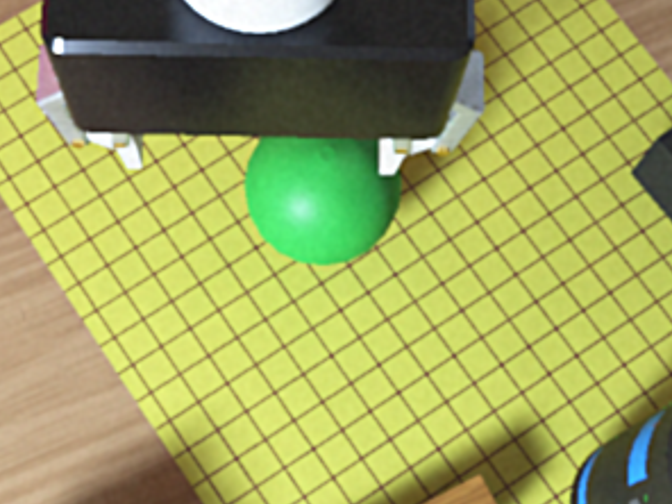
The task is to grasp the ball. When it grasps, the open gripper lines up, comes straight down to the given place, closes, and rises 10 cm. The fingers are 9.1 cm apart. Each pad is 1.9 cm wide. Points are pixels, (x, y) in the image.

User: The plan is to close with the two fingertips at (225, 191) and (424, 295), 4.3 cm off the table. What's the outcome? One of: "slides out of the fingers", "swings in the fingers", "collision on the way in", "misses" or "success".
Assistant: slides out of the fingers
